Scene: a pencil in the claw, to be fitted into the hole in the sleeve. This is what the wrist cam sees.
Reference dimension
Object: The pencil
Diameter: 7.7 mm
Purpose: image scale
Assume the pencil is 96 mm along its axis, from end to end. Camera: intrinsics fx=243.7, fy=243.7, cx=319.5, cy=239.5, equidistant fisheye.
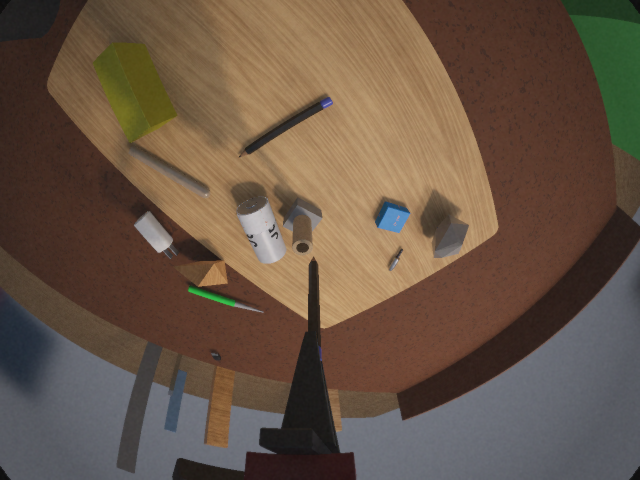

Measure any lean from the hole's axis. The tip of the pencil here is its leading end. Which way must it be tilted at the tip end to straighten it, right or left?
left

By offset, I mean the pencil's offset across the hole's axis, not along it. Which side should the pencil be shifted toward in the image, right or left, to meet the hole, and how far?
Left, 9.0 mm

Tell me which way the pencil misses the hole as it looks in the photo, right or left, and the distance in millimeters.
Right, 9.0 millimeters

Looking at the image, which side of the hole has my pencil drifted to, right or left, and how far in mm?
Right, 9.0 mm

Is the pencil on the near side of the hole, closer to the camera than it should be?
No

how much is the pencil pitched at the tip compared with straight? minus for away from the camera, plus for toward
-5°
